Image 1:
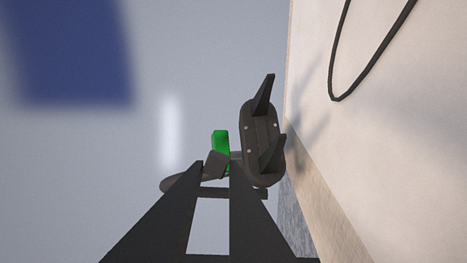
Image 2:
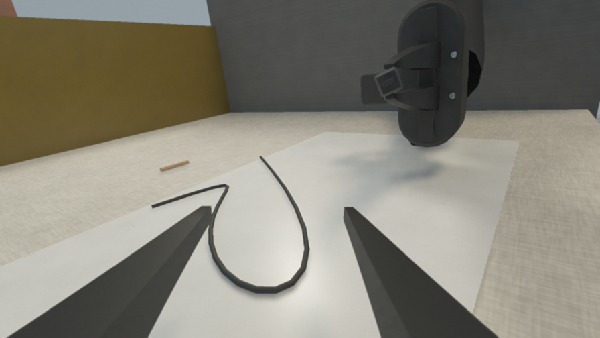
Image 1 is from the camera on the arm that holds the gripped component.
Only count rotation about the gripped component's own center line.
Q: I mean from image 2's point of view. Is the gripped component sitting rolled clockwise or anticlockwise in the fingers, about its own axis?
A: anticlockwise

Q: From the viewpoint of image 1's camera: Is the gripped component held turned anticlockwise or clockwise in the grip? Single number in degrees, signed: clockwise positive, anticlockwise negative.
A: 21

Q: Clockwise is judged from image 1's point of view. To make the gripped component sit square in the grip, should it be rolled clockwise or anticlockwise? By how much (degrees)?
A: 21 degrees anticlockwise
